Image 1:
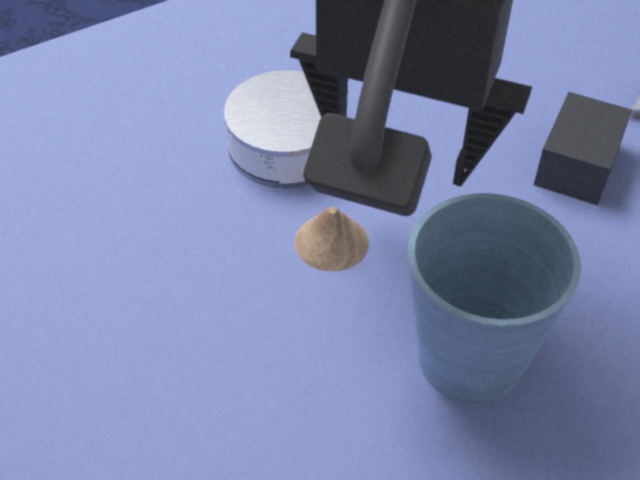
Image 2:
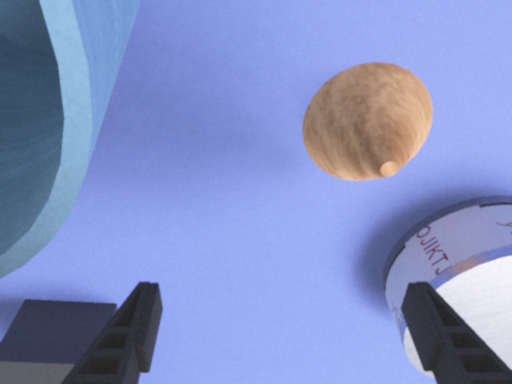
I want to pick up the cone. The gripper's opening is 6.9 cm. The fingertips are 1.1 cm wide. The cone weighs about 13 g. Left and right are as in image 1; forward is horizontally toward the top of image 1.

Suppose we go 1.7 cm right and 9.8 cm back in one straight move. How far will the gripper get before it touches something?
About 3.3 cm
